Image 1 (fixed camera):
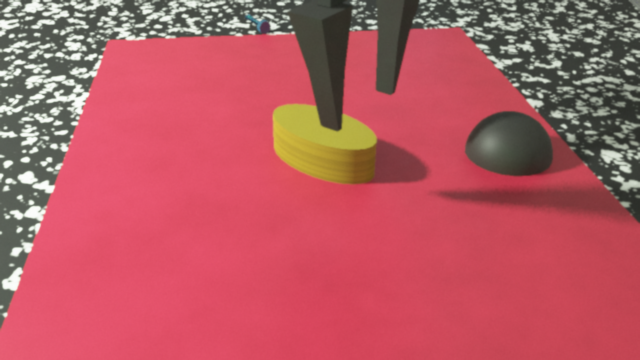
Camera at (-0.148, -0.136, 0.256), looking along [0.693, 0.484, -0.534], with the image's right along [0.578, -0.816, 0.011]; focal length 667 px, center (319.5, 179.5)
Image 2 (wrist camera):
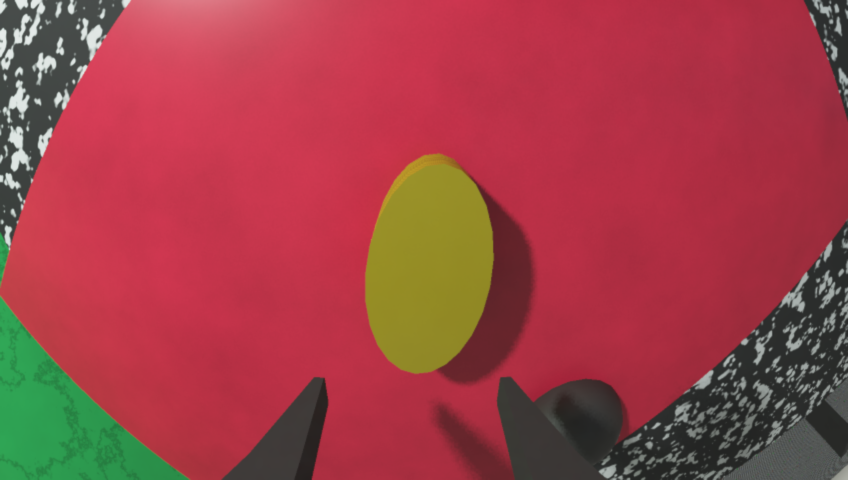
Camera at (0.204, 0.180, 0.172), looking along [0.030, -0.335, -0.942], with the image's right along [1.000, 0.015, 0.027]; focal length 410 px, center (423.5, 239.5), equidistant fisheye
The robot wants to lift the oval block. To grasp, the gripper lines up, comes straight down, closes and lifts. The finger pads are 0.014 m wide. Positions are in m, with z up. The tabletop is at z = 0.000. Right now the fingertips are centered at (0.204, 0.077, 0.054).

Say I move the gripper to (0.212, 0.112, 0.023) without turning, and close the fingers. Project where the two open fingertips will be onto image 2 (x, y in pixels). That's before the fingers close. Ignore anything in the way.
(351, 274) and (511, 274)

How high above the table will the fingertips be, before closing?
0.023 m

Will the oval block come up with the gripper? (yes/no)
yes

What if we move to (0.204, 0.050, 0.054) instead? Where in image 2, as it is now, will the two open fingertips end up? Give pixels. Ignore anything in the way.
(334, 437) and (490, 436)

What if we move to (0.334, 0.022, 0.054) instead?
(610, 461) and (708, 438)
